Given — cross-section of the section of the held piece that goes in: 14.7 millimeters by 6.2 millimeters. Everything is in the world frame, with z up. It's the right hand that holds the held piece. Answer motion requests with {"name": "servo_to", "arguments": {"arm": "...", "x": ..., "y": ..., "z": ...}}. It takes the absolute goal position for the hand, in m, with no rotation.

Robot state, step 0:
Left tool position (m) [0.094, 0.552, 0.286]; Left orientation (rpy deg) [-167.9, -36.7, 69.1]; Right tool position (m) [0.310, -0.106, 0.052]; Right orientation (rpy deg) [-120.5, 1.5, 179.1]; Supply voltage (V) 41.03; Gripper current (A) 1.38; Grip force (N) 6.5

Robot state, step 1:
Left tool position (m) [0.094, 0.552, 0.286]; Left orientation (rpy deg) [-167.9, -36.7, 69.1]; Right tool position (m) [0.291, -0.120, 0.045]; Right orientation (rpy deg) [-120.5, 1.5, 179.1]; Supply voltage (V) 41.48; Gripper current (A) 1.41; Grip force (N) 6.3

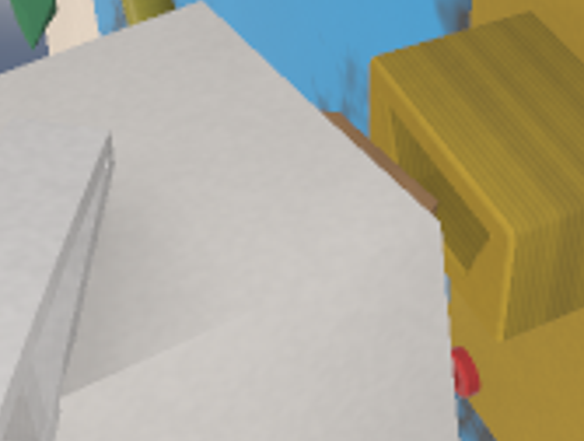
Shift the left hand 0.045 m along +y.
{"name": "servo_to", "arguments": {"arm": "left", "x": 0.094, "y": 0.597, "z": 0.286}}
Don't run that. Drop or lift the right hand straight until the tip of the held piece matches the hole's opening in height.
{"name": "servo_to", "arguments": {"arm": "right", "x": 0.291, "y": -0.120, "z": 0.042}}
